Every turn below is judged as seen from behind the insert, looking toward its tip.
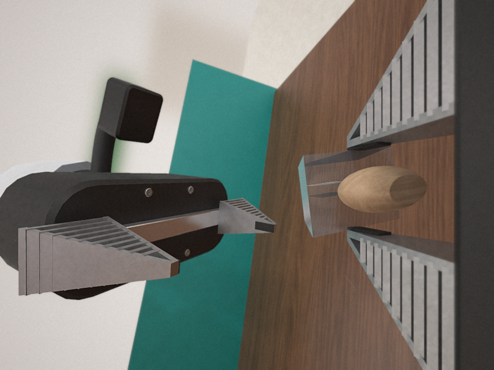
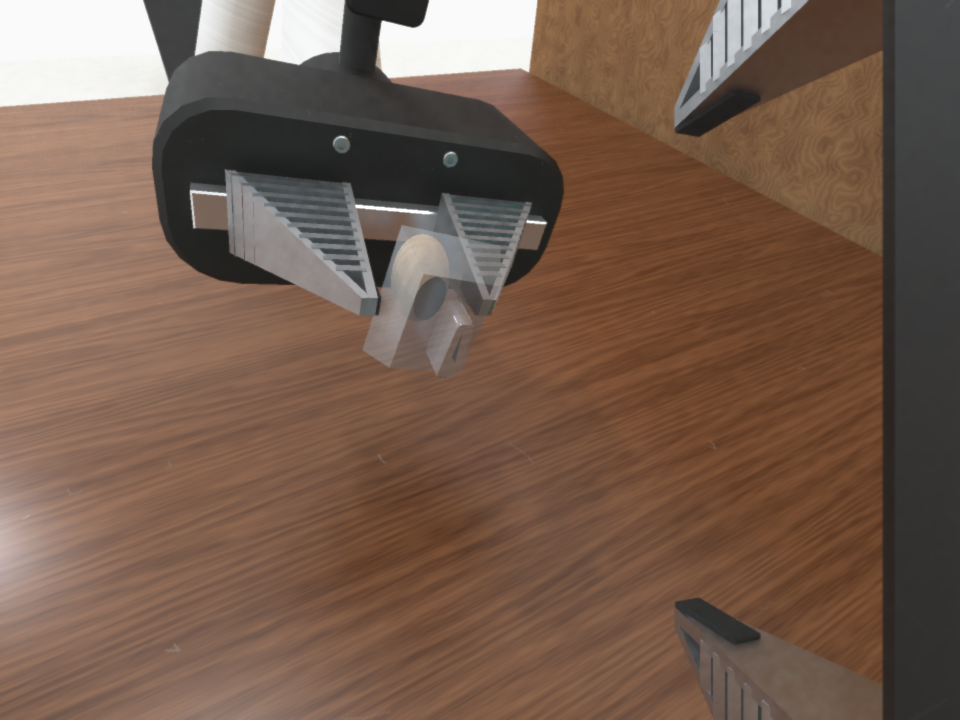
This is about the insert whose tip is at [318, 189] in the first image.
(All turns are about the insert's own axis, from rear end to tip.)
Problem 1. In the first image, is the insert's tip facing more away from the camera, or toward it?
away
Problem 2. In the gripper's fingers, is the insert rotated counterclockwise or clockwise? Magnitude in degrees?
7.7 degrees counterclockwise
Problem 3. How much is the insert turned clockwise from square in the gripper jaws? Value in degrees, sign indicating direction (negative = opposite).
-7.7
